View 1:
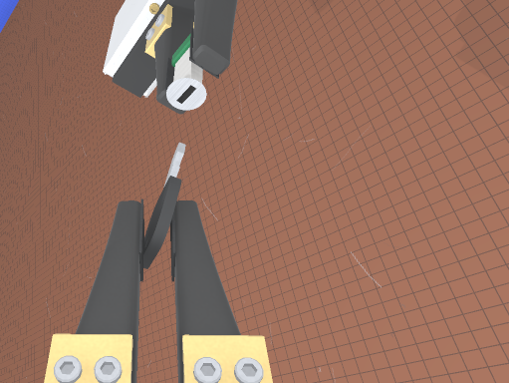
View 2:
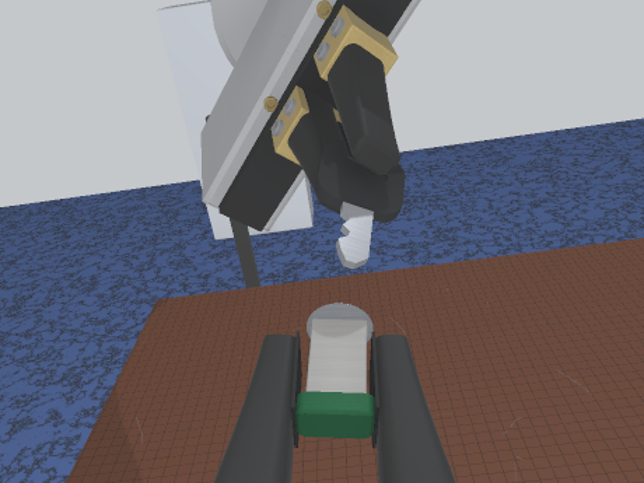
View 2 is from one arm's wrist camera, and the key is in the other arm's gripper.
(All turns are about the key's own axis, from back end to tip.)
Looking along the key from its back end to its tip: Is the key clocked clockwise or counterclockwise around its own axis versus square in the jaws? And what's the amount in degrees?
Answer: 16° clockwise

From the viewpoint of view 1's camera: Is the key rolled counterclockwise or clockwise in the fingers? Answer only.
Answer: Clockwise
